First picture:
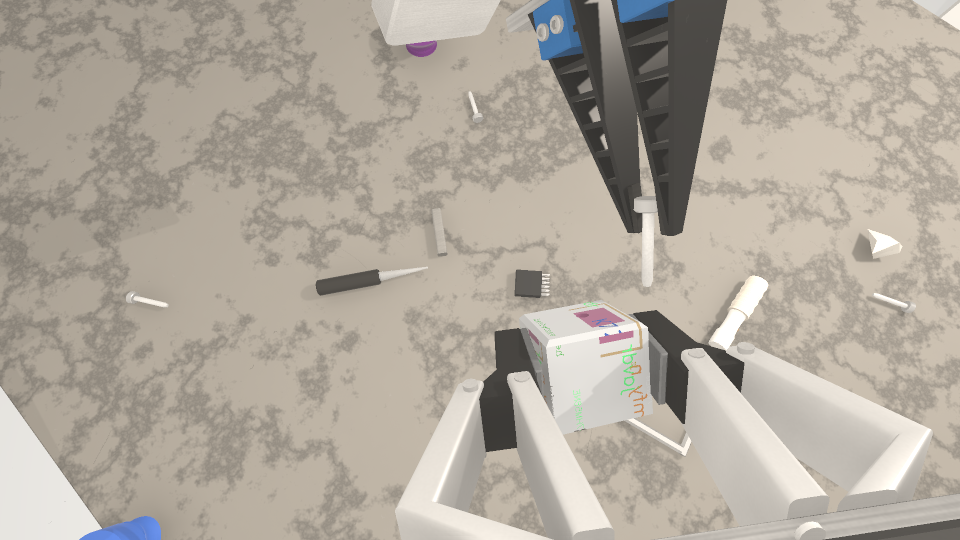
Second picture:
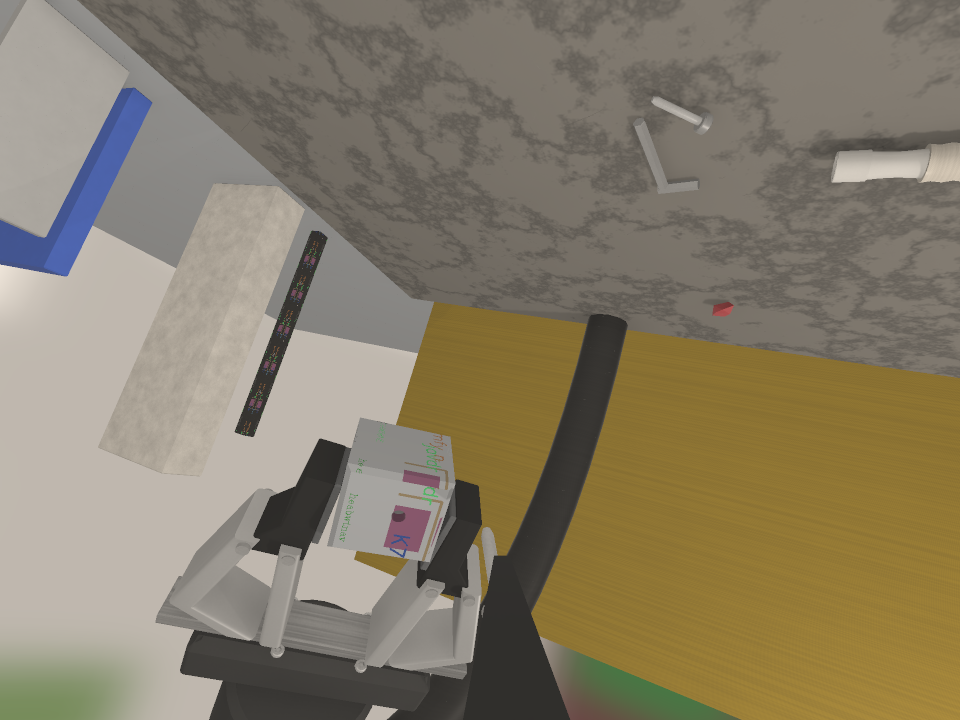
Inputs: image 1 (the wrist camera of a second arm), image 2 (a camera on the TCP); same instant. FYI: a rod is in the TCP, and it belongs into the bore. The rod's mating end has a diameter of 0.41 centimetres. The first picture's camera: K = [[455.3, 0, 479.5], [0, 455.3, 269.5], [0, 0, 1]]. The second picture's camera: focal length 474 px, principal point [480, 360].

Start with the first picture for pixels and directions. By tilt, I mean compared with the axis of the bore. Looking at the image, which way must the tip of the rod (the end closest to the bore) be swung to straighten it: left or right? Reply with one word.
right
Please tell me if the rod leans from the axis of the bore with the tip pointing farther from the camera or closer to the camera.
Farther
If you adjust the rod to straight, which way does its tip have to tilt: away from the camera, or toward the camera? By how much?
Toward the camera, 3.8 degrees
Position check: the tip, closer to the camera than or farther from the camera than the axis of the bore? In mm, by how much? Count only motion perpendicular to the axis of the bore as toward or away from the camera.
Farther, 16.1 mm
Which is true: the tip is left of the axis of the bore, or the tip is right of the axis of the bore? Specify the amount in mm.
Right, 23.4 mm
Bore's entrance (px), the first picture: [582, 315]
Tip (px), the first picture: [647, 285]
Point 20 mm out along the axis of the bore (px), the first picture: [577, 261]
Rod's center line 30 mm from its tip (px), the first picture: [648, 205]
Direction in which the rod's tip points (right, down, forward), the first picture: [0.09, 0.95, 0.29]
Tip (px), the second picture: [486, 530]
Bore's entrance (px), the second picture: [398, 516]
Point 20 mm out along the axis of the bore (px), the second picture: [395, 561]
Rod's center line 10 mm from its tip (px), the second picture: [490, 554]
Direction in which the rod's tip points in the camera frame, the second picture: [-0.11, -0.42, 0.90]
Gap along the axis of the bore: 5.1 mm
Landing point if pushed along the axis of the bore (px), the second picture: [484, 519]
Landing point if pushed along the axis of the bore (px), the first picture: [647, 298]
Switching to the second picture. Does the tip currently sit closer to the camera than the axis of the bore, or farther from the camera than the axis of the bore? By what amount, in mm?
Farther, 4.5 mm
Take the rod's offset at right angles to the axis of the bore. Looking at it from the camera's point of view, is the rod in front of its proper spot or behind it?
behind
